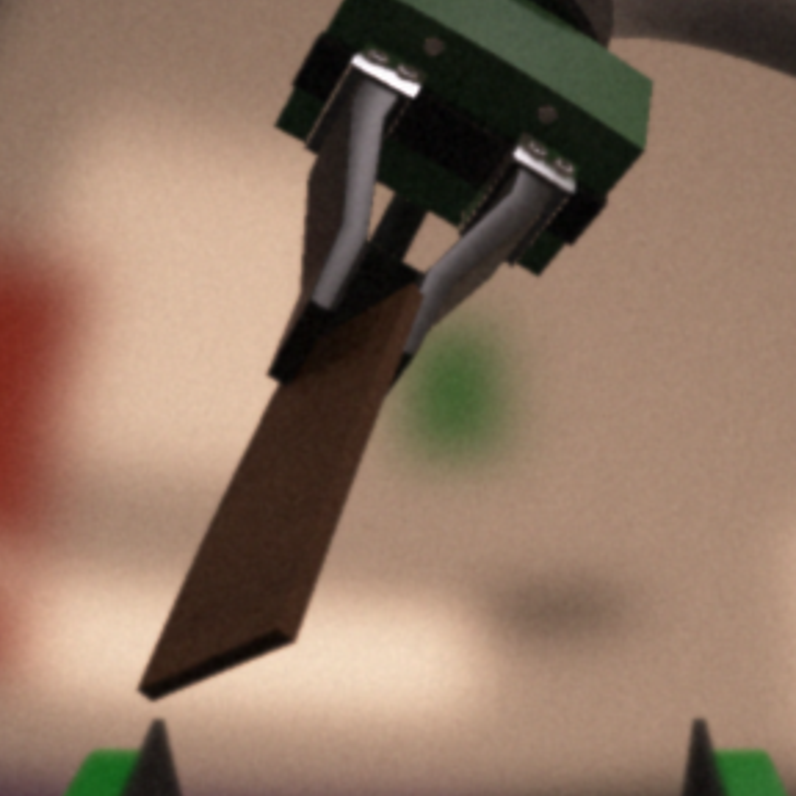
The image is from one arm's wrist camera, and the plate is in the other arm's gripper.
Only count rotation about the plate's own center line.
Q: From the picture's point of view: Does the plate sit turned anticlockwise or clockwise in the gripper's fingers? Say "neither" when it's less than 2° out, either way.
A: clockwise

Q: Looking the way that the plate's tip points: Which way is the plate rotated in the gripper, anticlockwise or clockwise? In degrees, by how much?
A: 22° anticlockwise
